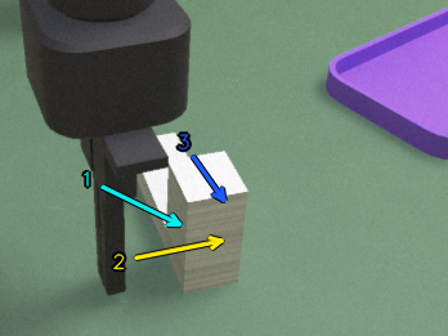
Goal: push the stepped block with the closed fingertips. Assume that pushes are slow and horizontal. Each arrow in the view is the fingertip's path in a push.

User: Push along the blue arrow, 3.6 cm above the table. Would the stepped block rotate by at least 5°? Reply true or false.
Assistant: true
